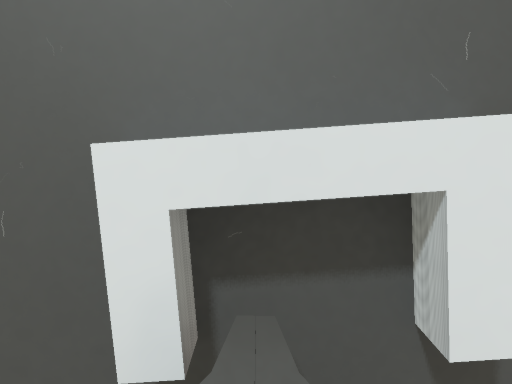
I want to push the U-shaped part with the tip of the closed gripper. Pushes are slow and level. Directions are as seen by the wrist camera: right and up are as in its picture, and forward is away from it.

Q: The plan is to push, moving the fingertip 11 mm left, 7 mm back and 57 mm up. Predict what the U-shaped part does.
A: It slides, and turns clockwise by about 15° (seen from above).
